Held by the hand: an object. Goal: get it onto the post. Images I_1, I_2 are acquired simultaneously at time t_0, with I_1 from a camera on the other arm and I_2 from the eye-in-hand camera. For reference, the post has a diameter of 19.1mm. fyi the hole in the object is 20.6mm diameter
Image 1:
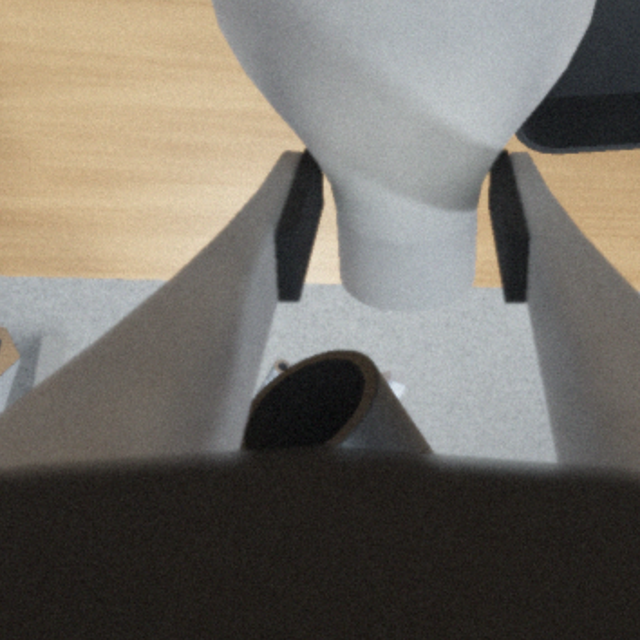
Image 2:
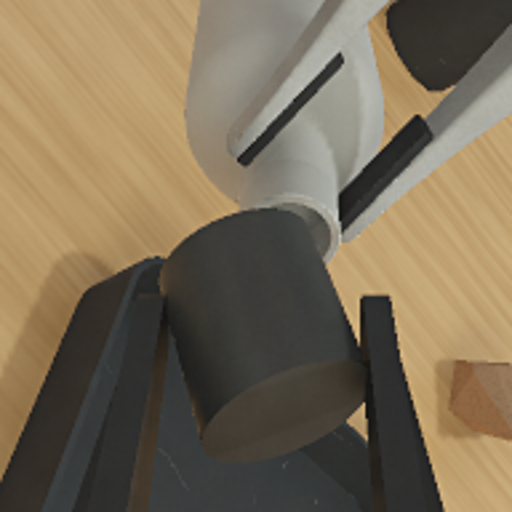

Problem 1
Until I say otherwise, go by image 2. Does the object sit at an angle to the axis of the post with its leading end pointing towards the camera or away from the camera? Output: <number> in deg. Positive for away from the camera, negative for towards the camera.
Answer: -18
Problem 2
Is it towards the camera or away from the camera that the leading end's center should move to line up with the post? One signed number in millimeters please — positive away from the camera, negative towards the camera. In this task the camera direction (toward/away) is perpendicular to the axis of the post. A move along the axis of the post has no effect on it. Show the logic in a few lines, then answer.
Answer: Image 2: leading end at x=236, y=258, post at x=289, y=238
Image 1: leading end at x=304, y=408, post at x=407, y=273
Let g be the gap along the axis, d the offset away from image 2's camera, and s the offset to the right in image 2
s ≈ -9.0 mm
In image 2 it looks 2.8 mm out along the axis: 0.62 g + 0.78 d + 0.03 s = 2.8
In image 1 it looks 20.0 mm out along the axis: 0.82 g - 0.41 d + 0.39 s = 20.0
Solving: g = 21.9 mm, d = -13.5 mm
So: +13.5
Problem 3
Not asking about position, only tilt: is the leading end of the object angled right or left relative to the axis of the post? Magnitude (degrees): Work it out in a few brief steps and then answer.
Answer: Leading end at x=236, y=258
20 mm back along its center line: x=277, y=378
If it were straight, that would be at x=232, y=356
The difference has a component of 44.7 px right
At about 7.12 px/mm, that's 44.7 / 7.12 = 6.3 mm
Its tail end leans asin(6.3 / 20) = 18° that way, so its leading end points left
So: left, 18°
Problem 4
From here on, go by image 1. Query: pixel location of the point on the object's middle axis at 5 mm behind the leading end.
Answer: x=320, y=430
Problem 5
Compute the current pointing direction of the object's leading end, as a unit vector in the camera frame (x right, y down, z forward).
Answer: [-0.44, -0.76, -0.48]
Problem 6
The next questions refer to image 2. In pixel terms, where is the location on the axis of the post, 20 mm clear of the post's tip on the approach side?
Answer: x=292, y=317
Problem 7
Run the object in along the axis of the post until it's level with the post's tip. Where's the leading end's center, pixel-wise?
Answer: x=239, y=176
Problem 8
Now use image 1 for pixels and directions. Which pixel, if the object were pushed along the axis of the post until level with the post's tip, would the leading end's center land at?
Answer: x=293, y=289
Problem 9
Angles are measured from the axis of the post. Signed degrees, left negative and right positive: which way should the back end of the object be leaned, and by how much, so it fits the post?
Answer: -26°
